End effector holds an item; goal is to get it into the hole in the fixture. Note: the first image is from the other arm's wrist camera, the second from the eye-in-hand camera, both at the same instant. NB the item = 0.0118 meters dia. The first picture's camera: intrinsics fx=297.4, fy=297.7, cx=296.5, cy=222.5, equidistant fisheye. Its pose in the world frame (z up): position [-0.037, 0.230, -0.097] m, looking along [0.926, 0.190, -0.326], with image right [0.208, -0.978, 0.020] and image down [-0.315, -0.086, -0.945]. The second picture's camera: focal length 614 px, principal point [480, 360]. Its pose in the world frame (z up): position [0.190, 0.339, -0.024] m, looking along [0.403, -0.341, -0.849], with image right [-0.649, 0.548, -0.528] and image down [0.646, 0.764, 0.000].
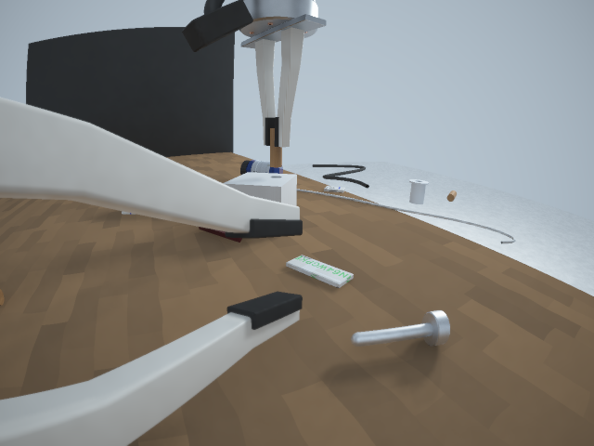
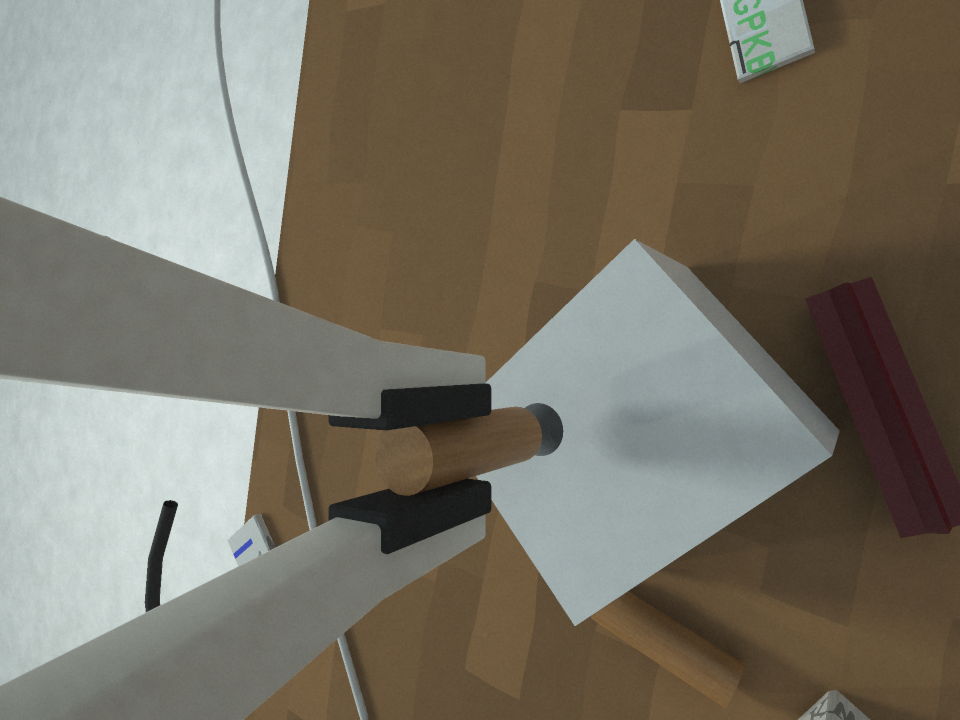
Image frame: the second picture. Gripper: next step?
It's lined up and straight, so push it straight in.
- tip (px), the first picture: [276, 166]
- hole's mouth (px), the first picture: [275, 176]
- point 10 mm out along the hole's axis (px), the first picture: [275, 167]
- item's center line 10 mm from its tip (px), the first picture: [276, 156]
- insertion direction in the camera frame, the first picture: [-0.02, 0.95, 0.33]
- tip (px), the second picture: [516, 434]
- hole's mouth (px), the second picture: [538, 429]
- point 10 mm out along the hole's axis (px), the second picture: [518, 434]
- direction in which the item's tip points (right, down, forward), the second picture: [0.53, 0.00, 0.85]
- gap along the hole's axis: 1.05 cm
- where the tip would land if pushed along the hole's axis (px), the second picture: [538, 429]
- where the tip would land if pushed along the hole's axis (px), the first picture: [275, 177]
